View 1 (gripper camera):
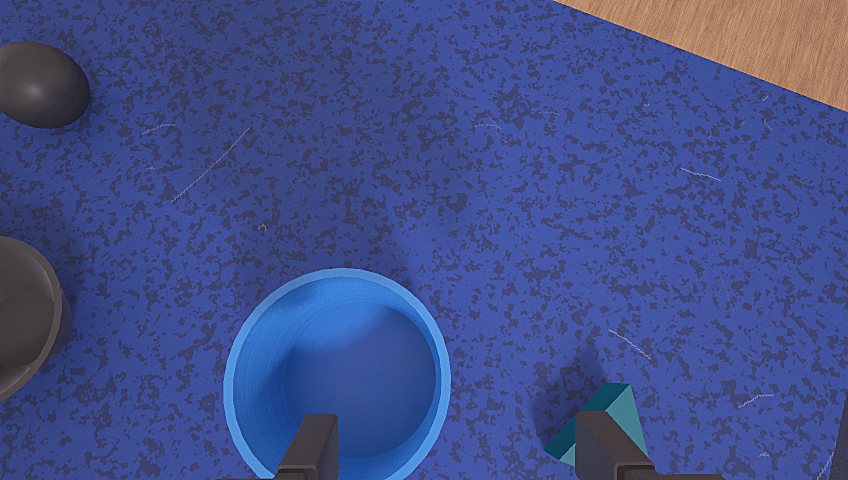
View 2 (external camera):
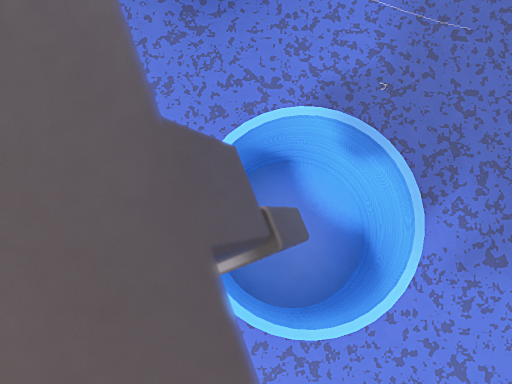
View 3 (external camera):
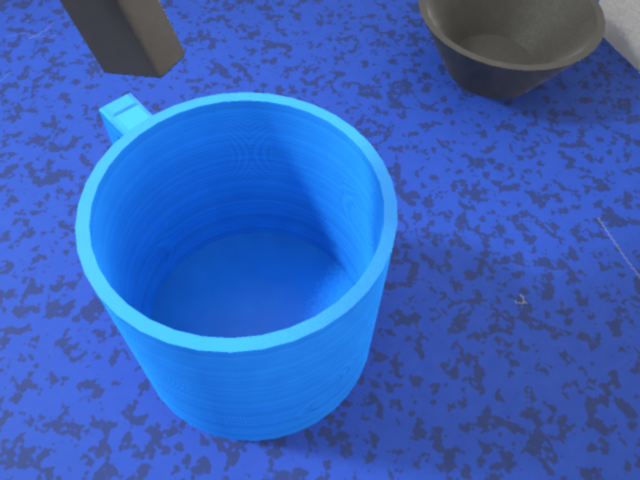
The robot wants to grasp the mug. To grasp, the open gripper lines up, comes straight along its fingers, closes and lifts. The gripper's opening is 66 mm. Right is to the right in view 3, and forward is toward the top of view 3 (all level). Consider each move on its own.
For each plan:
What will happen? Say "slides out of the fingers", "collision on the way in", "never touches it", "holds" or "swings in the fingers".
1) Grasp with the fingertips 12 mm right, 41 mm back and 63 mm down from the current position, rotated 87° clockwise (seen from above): never touches it
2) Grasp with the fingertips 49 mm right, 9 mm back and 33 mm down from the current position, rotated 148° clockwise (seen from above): never touches it
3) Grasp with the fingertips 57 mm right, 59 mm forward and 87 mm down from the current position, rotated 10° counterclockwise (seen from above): holds
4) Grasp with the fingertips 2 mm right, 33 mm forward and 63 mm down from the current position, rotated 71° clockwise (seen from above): holds
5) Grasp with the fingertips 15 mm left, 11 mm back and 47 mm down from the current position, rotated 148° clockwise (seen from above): collision on the way in
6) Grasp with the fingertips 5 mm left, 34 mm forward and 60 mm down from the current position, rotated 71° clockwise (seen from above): holds
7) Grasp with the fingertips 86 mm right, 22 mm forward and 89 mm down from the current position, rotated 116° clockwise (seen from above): collision on the way in
